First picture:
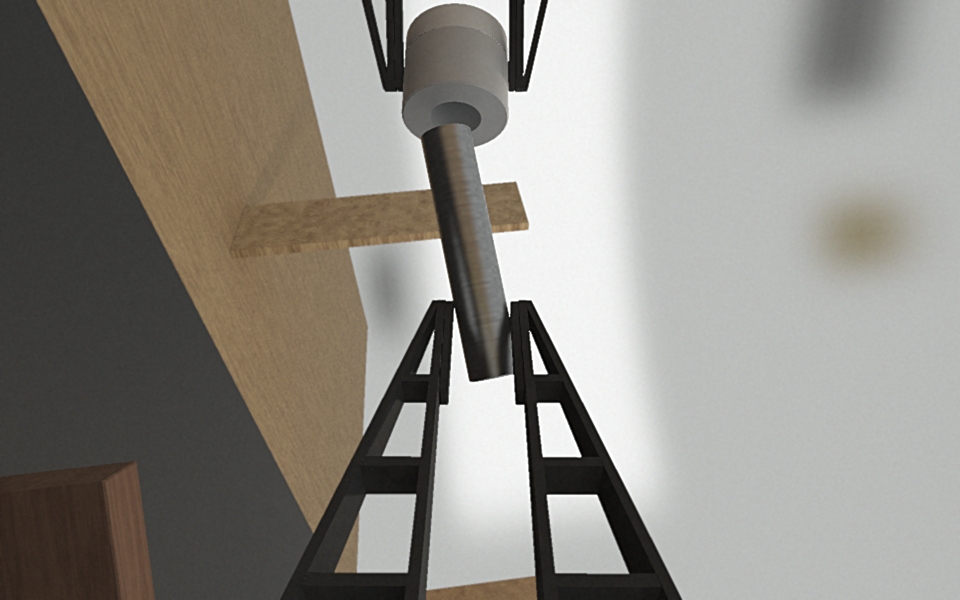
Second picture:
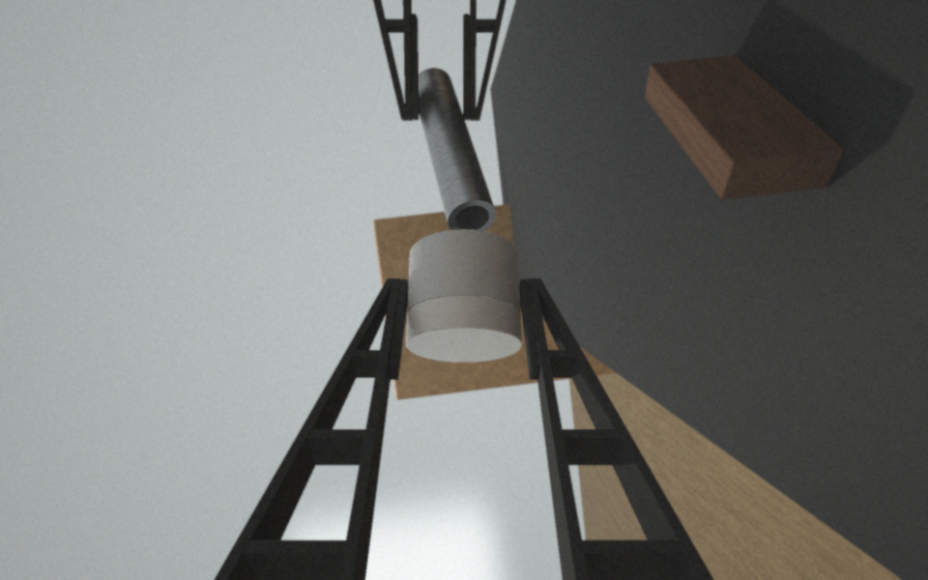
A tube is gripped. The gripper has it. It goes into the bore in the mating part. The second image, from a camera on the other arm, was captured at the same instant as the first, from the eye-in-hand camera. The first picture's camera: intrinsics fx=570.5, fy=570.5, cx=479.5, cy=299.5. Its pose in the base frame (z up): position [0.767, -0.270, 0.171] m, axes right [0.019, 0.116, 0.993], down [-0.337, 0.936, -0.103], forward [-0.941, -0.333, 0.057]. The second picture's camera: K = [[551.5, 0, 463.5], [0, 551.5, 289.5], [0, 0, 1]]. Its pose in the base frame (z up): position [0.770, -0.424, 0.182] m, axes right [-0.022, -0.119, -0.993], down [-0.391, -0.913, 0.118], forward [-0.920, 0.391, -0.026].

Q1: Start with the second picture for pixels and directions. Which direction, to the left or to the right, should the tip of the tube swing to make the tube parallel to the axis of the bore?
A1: Left

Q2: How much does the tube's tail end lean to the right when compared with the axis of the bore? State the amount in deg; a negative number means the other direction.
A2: -11.7

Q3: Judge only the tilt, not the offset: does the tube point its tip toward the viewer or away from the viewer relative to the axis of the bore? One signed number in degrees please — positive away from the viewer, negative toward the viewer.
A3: -14.1

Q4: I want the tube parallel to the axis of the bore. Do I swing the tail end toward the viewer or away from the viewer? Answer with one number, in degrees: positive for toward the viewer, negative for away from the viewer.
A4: 14.1

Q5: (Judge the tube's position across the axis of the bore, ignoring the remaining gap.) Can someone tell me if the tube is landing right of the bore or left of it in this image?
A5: It's landing right of it.

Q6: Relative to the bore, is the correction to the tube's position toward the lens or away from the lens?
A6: Away from the lens

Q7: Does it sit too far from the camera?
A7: No.
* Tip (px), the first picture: [445, 135]
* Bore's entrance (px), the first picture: [455, 118]
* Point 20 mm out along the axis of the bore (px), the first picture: [453, 187]
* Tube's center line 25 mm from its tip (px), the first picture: [466, 234]
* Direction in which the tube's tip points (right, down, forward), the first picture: [-0.20, -0.98, 0.09]
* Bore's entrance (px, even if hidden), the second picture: [463, 255]
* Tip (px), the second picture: [472, 218]
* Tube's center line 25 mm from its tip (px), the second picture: [453, 155]
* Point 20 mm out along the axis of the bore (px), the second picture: [463, 187]
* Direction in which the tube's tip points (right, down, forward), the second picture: [0.20, 0.78, -0.59]
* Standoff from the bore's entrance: 8.0 mm
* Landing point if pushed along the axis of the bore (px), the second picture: [472, 247]
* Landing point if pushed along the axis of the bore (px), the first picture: [446, 107]
